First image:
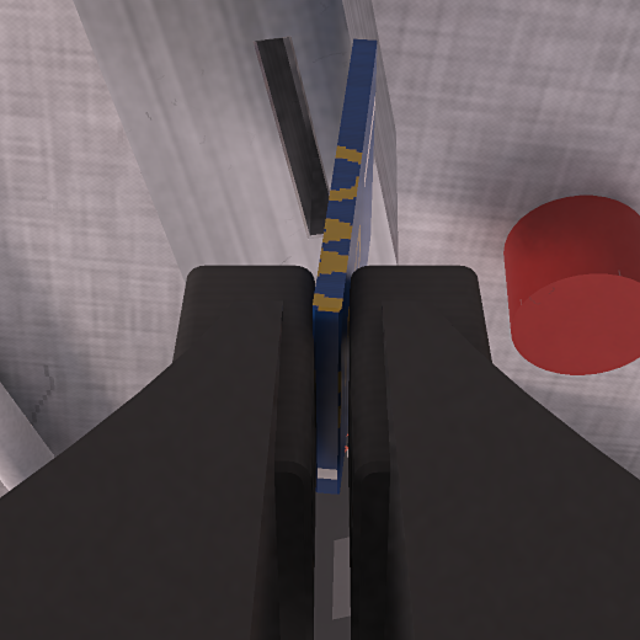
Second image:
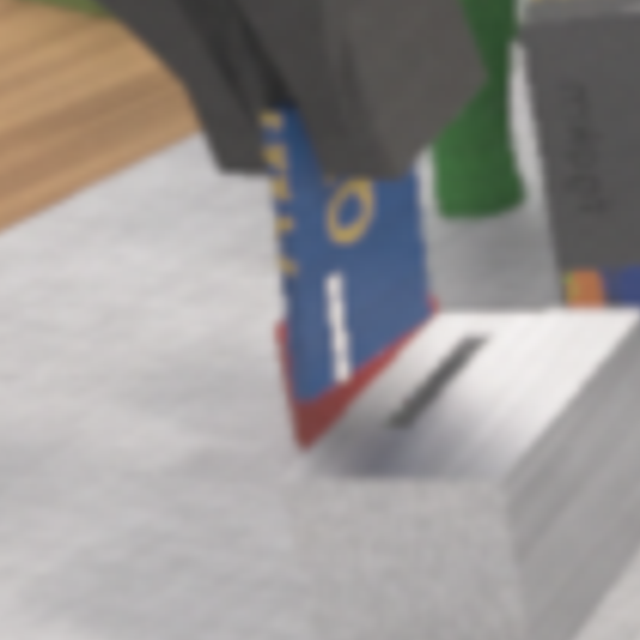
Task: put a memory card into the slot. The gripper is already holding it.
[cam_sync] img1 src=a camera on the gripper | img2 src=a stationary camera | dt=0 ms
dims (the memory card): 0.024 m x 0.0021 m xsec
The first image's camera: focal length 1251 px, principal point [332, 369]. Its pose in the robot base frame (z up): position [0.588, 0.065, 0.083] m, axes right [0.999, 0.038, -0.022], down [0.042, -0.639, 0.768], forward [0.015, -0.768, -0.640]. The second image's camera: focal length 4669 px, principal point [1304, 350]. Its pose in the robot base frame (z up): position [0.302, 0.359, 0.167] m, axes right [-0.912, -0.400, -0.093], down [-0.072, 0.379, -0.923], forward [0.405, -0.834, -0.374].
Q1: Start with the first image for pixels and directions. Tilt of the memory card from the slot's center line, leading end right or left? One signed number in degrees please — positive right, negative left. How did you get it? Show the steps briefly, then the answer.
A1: Leading end at [363, 143]
30 mm back along its center line: [329, 391]
If it were straight, that would be at [360, 389]
The difference has a component of 30.6 px left
At about 12.53 px/mm, that's 30.6 / 12.53 = 2.4 mm
Its back end leans asin(2.4 / 30) = 5° that way, so its leading end points right
Answer: 5
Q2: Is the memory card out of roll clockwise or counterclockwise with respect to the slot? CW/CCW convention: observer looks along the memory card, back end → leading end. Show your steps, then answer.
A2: Across its leading end, its midline runs from [352, 143] to [374, 144]
Matched to the slot, that would run from [352, 144] to [373, 142]
So it's rolled about 11° clockwise
Answer: clockwise
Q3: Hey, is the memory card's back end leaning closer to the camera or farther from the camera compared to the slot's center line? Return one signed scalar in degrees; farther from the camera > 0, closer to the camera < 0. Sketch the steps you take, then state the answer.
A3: If it were straight, the memory card would be seen about 40° from end-on
It's seen about 41° from end-on
Its back end leans 41 - 40 = 1° farther from the camera, so its leading end points closer to the camera
Answer: 1
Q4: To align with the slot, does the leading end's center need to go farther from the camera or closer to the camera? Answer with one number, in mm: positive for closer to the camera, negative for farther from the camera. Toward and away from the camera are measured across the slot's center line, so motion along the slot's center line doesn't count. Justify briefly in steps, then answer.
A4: The first image: leading end at [363, 143], slot at [300, 145]
The second image: leading end at [364, 359], slot at [436, 381]
Let g be the gap along the axis, d the offset away from the first image's camera, and s the offset to the right in the first image
s ≈ 6.1 mm
In the first image it looks -0.6 mm out along the axis: 0.65 g + 0.76 d - 0.03 s = -0.6
In the second image it looks 3.6 mm out along the axis: 0.93 g + 0.29 d + 0.21 s = 3.6
Solving: g = 3.6 mm, d = -3.7 mm
Answer: -3.7
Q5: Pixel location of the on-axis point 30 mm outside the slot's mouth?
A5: [286, 380]
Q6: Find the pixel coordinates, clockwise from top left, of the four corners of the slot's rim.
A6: [256, 43], [288, 38], [338, 233], [309, 237]
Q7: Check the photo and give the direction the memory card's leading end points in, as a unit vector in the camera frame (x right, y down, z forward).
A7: [0.10, -0.77, 0.63]
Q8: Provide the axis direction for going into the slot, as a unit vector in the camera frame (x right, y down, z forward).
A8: [0.02, -0.77, 0.64]
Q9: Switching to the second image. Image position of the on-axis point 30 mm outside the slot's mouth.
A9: [389, 117]
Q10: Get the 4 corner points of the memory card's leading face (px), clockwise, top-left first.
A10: [293, 400], [415, 317], [432, 319], [310, 403]
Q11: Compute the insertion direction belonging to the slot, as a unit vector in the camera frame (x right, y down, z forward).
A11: [0.09, 0.92, 0.37]
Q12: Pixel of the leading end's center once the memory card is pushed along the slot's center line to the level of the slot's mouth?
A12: [370, 390]
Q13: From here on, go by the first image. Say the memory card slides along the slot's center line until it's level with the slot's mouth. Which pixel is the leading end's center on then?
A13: [363, 119]
